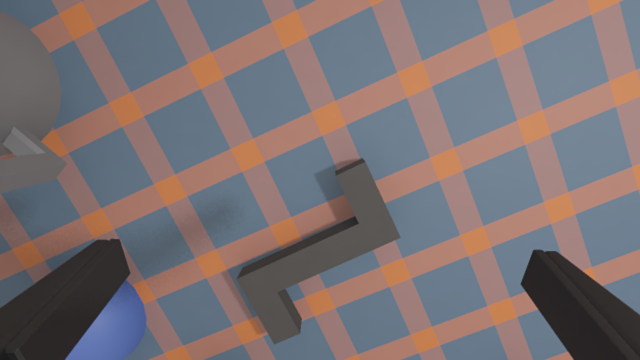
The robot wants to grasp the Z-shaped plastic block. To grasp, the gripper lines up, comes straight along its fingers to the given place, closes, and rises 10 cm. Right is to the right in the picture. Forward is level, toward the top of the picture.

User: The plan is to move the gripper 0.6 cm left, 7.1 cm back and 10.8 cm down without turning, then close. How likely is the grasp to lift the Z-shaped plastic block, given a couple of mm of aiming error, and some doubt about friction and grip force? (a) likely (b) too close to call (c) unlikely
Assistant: a
